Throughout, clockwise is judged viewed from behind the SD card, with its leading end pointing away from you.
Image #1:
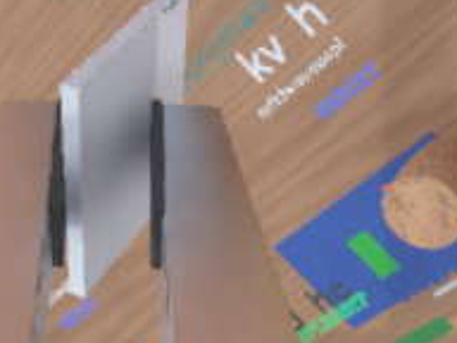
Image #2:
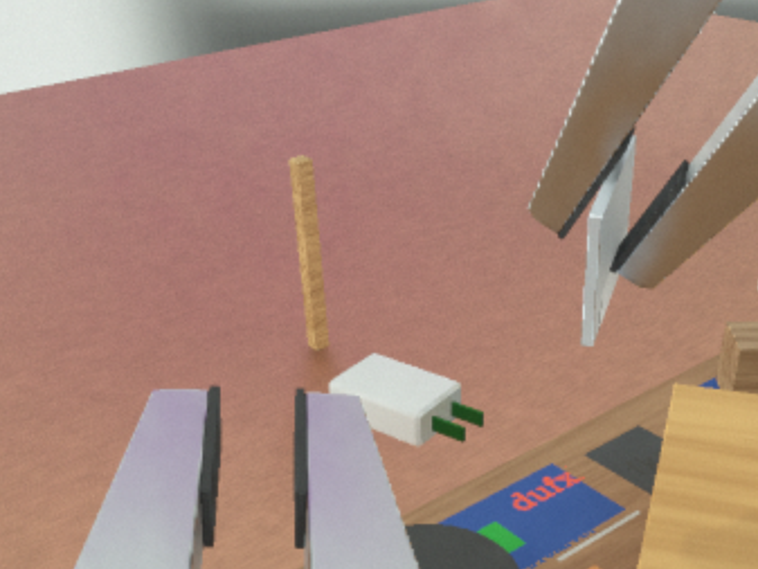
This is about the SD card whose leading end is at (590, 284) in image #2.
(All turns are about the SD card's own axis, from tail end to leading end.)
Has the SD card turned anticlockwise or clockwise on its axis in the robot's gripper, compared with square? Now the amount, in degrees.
30° clockwise
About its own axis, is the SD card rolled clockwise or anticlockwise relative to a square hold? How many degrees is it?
30° clockwise
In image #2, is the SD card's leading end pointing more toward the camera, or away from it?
toward
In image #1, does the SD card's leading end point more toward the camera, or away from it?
away
